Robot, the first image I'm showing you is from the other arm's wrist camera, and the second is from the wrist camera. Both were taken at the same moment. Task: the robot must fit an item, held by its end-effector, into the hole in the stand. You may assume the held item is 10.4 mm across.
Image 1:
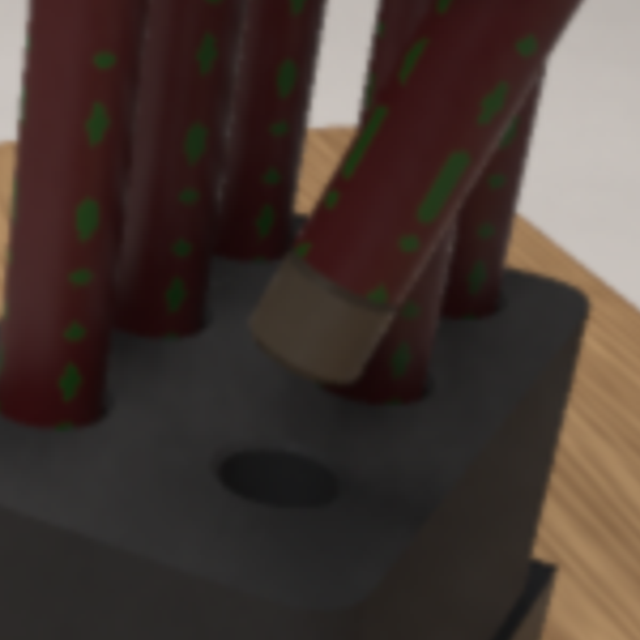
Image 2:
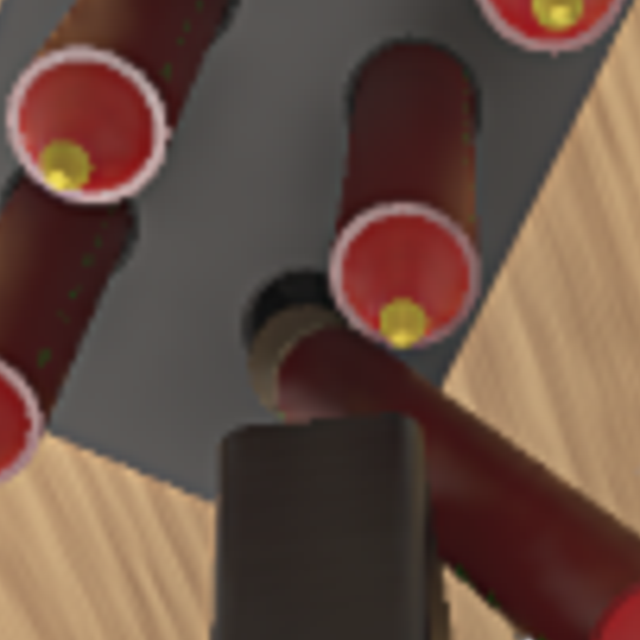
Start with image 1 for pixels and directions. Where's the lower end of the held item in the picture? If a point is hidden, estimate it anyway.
[297, 357]
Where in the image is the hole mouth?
[279, 472]
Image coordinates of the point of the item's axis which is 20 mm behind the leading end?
[413, 159]
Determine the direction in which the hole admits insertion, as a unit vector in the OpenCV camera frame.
[-0.03, 0.88, 0.47]
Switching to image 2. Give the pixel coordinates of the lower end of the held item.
[302, 360]
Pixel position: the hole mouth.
[308, 329]
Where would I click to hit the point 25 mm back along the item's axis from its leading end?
[396, 436]
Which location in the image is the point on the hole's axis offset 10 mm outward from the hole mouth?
[303, 364]
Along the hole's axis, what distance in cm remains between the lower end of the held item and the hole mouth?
1.1 cm
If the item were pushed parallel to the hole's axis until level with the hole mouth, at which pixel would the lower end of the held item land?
[308, 321]
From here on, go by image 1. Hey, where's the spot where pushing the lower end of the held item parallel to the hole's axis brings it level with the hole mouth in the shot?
[279, 467]
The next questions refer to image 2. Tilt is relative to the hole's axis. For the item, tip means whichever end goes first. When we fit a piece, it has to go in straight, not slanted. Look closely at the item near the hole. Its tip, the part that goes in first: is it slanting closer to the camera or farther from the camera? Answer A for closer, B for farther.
B
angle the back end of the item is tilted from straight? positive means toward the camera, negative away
+8°
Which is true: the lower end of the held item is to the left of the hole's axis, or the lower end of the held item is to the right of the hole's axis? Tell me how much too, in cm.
0.0 cm
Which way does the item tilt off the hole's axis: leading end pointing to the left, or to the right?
Left
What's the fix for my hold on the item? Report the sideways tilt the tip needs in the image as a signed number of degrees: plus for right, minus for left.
19°
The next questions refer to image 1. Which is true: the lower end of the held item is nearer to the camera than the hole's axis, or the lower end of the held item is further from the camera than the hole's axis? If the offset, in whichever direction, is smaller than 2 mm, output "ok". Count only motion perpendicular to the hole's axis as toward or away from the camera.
ok
